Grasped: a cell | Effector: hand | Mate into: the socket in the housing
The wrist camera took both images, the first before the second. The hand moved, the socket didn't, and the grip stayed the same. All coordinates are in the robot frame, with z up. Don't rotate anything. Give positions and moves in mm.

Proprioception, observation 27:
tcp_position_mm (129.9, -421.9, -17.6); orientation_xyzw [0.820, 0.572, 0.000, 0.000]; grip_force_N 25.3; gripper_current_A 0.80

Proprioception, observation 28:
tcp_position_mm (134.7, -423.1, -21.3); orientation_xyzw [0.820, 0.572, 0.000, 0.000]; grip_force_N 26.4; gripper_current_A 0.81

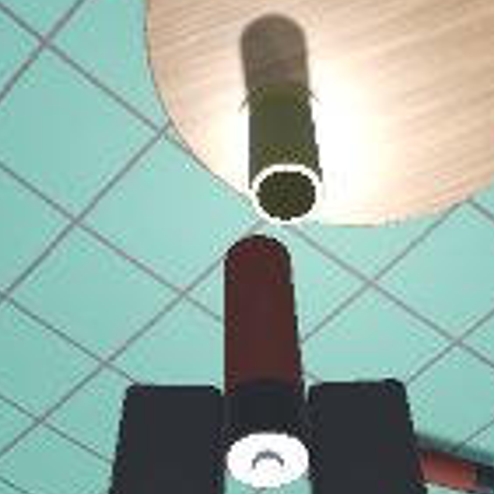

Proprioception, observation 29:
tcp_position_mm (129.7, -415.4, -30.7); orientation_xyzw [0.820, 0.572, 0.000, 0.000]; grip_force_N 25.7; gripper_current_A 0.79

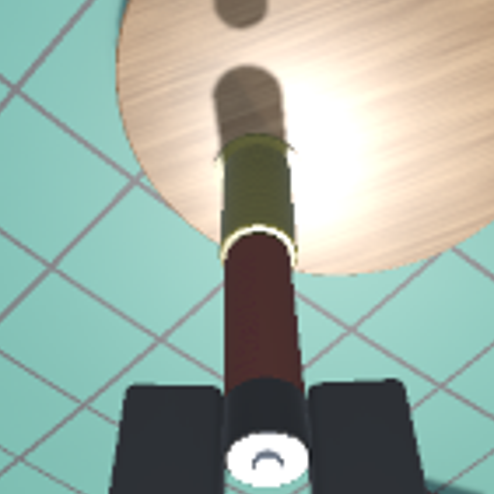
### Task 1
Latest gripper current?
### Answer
0.79 A
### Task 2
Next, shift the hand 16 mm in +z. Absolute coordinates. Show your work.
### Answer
Now at (129.7, -415.4, -30.7)
Move by (0.0, 0.0, 16.0)
x: 129.7 + 0.0 = 129.7
y: -415.4 + 0.0 = -415.4
z: -30.7 + 16.0 = -14.7
Answer: (129.7, -415.4, -14.7)
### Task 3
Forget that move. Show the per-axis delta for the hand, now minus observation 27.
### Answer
(-0.2, 6.5, -13.1)
